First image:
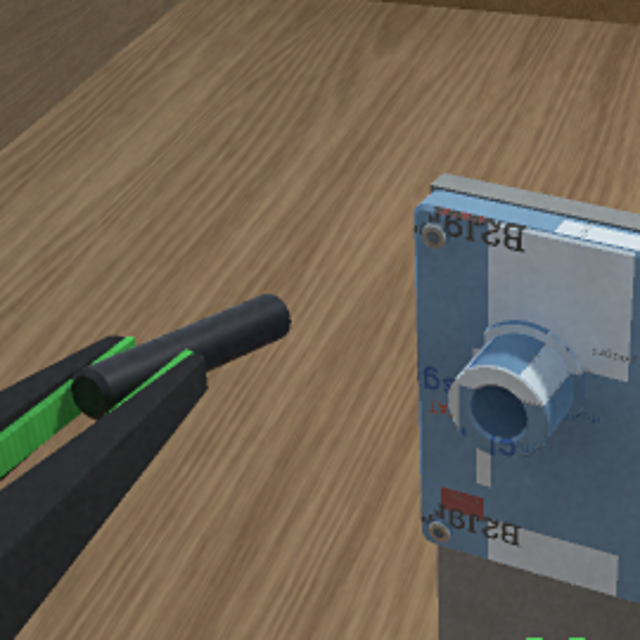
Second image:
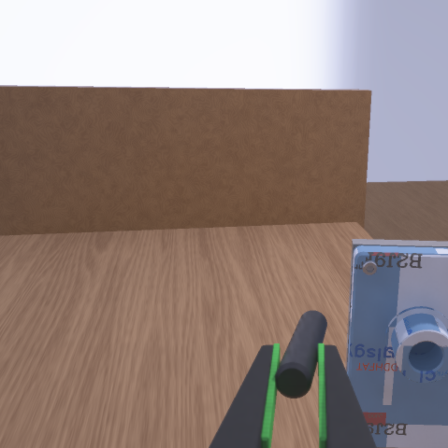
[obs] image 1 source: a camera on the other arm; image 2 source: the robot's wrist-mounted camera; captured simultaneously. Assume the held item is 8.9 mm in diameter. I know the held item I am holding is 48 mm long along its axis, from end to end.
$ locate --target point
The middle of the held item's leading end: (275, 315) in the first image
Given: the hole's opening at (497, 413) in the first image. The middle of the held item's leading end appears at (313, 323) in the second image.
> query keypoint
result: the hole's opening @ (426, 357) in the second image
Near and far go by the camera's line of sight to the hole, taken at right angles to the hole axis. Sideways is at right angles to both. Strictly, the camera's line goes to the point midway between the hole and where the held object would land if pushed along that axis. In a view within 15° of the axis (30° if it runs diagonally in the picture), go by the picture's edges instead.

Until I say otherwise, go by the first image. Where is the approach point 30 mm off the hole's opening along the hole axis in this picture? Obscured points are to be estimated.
(424, 501)
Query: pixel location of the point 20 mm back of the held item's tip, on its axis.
(203, 346)
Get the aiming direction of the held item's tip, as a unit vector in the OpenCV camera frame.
[0.46, -0.27, 0.85]
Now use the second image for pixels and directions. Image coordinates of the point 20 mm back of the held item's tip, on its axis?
(306, 343)
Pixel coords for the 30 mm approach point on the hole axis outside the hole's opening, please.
(444, 409)
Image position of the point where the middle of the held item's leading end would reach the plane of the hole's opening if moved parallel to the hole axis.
(313, 305)
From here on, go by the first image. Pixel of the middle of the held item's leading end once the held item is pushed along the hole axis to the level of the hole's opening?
(310, 284)
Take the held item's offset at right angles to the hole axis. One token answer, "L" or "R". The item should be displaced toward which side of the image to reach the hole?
R
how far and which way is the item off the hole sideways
42.6 mm left
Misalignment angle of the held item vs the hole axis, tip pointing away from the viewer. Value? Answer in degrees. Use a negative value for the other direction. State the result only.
+4
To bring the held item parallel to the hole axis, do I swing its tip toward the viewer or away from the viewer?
Toward
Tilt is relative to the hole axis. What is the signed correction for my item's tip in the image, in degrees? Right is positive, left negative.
-11°
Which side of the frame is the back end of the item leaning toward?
Left
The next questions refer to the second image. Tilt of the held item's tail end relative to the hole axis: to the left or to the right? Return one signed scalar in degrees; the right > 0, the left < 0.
-4
